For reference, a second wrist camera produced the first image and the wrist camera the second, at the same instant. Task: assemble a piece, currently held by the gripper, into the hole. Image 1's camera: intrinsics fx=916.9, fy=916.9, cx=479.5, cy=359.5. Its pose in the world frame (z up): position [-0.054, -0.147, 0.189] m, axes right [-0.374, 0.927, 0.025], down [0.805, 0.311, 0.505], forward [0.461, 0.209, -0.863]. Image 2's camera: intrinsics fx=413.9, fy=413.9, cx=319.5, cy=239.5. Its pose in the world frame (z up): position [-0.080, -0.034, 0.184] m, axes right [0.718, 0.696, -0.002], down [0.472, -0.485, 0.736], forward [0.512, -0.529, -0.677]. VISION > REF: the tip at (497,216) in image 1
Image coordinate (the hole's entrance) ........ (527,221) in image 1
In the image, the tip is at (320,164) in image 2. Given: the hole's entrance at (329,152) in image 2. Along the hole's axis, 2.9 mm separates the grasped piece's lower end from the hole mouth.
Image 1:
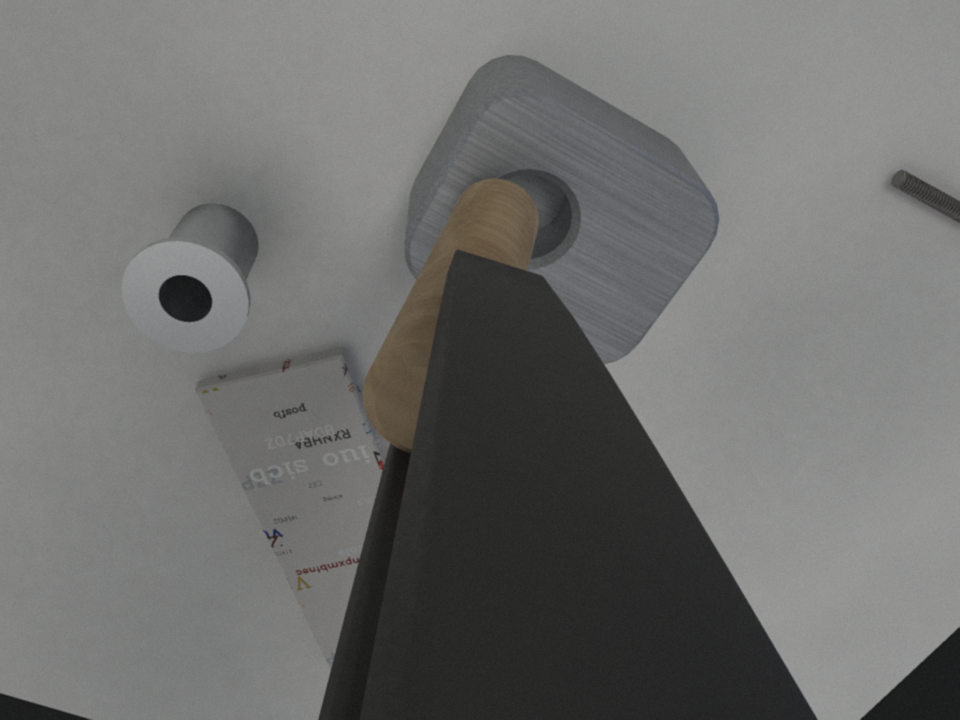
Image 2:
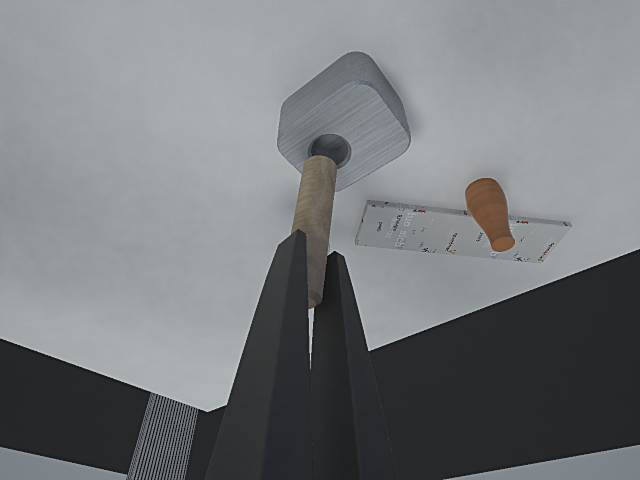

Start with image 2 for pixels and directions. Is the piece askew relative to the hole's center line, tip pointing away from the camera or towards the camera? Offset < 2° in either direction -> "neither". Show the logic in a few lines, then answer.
Tip at (320,164)
30 mm back along its center line: (313,216)
If it were straight, that would be at (320,209)
The difference has a component of 6.9 px away from the camera
At about 1.76 px/mm, that's 6.9 / 1.76 = 3.9 mm
Its back end leans asin(3.9 / 30) = 7° that way, so its tip points towards the camera
Final answer: Towards

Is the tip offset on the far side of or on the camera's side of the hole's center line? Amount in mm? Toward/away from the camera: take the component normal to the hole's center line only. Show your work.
Image 2: tip at (320,164), hole at (329,152)
Image 1: tip at (497,216), hole at (527,221)
Let g be the gap along the axis, d the offset away from image 2's camera, and s the offset to the right in image 2
s ≈ -4.1 mm
In image 2 it looks 5.3 mm out along the axis: 0.58 g + 0.81 d + 0.01 s = 5.3
In image 1 it looks -5.3 mm across the axis (right is positive): -0.98 d + 0.21 s = -5.3
Solving: g = 2.9 mm, d = 4.5 mm
Final answer: 4.5 mm to the far side

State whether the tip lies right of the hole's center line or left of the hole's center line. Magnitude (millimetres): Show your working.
Tip at (320,164), hole at (329,152)
Gap along the axis ≈ 2.9 mm
Pushed straight in, it lands at (320,161)
Its miss has a component of 9.0 px left
Scale that way ≈ 2.18 px/mm
Offset = 9.0 / 2.18 = 4.1 mm
Final answer: 4.1 mm left
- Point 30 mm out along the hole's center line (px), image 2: (330,196)
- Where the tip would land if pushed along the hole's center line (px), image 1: (496,211)
